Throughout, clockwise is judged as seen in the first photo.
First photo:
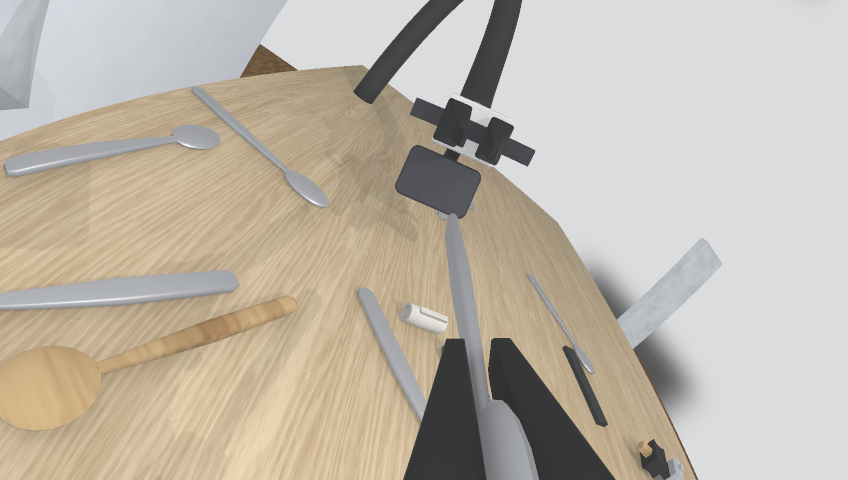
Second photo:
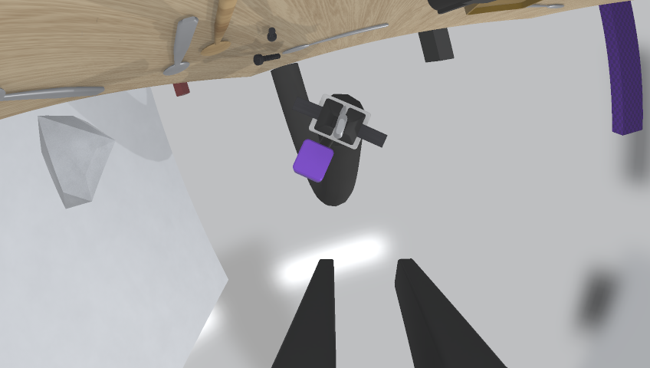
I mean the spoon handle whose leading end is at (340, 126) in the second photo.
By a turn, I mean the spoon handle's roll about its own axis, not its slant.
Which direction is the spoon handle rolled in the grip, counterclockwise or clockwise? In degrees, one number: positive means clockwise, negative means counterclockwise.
+6

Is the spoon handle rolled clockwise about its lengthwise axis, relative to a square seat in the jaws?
Yes
